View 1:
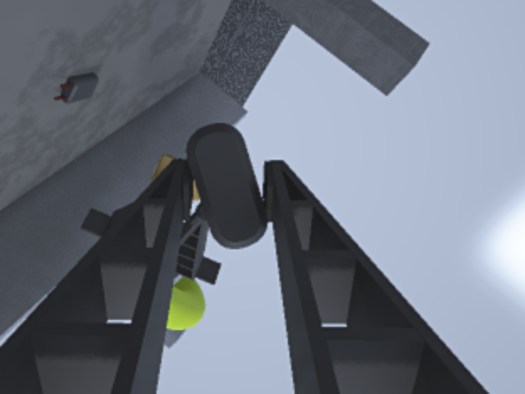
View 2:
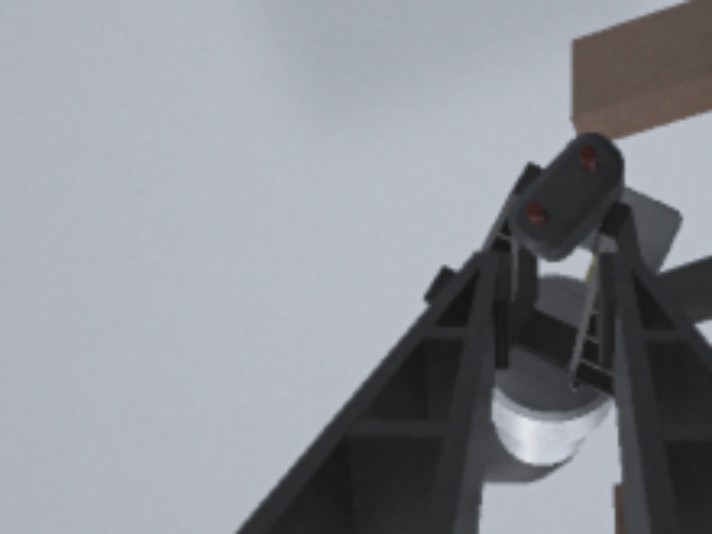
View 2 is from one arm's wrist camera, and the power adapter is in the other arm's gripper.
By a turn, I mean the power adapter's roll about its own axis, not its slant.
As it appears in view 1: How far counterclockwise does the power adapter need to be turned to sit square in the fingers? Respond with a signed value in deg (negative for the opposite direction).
-18
